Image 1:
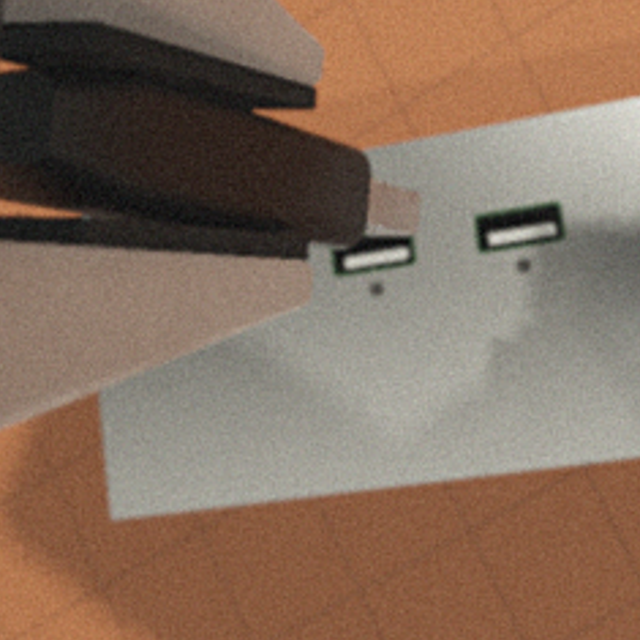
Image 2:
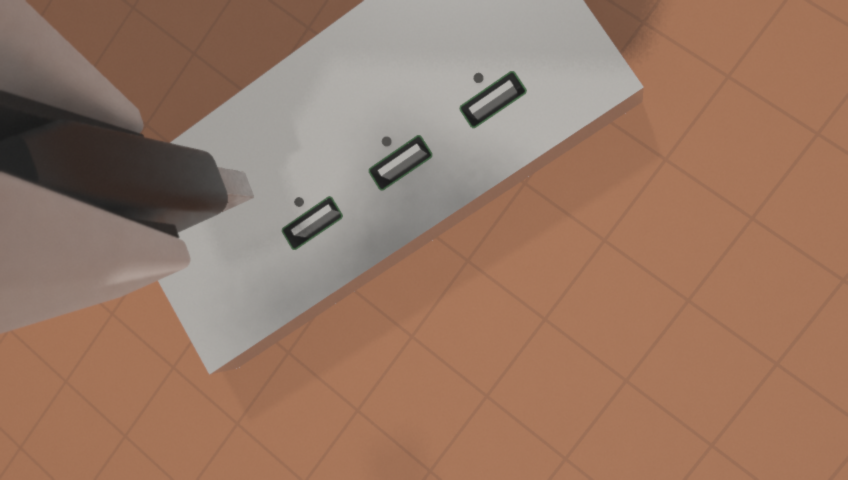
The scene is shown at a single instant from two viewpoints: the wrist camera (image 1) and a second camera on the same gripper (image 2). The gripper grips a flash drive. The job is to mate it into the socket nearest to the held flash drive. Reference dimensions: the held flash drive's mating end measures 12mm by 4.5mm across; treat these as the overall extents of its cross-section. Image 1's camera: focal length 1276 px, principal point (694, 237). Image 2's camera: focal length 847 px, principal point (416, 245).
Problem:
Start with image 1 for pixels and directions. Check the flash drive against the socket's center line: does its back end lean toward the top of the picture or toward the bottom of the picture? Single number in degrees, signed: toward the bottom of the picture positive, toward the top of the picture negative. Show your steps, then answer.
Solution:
Tip at (368, 213)
30 mm back along its center line: (187, 166)
If it were straight, that would be at (189, 189)
The difference has a component of 22.2 px toward the top of the picture
At about 12.2 px/mm, that's 22.2 / 12.2 = 1.8 mm
Its back end leans asin(1.8 / 30) = 3° that way, so its tip points toward the bottom of the picture
Answer: -3
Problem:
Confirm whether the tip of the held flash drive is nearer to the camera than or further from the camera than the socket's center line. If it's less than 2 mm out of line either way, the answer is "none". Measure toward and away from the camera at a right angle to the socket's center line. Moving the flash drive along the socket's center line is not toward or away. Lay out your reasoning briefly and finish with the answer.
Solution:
Image 1: tip at (368, 213), socket at (519, 227)
Image 2: tip at (217, 199), socket at (311, 223)
Let g be the gap along the axis, d the offset away from image 1's camera, and s the offset downward in image 1
s ≈ 0.8 mm
In image 1 it looks 15.7 mm out along the axis: 0.38 g + 0.93 d - 0.01 s = 15.7
In image 2 it looks 15.2 mm out along the axis: 0.37 g - 0.83 d + 0.43 s = 15.2
Solving: g = 40.7 mm, d = 0.3 mm
Answer: none
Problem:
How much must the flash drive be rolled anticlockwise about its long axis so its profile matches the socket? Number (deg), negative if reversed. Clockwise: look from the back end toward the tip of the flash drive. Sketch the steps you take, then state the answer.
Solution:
Across its tip, its midline runs from (366, 234) to (370, 192)
Matched to the socket, that would run from (370, 234) to (366, 192)
So it's rolled about 10° clockwise
Answer: 10
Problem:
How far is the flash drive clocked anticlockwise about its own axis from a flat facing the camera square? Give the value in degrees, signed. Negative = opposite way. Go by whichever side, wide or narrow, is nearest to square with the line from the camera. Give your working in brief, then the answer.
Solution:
Across its tip, its midline runs from (366, 234) to (370, 192)
Square to the camera, that would run from (362, 234) to (373, 192)
So it's rolled about 12° anticlockwise
Answer: 12
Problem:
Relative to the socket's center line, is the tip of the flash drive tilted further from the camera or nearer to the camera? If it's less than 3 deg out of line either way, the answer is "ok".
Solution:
ok
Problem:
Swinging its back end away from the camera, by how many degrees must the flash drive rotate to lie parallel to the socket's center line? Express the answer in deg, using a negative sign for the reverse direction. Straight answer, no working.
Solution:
-1
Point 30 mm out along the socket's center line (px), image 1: (420, 213)
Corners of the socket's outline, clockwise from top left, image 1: (475, 216), (559, 202), (563, 238), (479, 251)
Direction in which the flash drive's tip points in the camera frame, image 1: [0.25, 0.11, 0.96]
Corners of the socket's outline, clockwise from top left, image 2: (282, 229), (330, 196), (342, 216), (293, 249)
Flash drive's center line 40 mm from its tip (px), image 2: (60, 183)
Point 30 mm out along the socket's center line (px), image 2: (248, 210)
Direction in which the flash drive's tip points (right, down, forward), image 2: [0.21, -0.01, 0.98]
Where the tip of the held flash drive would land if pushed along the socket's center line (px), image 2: (312, 219)
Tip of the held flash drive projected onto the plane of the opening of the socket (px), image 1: (516, 232)
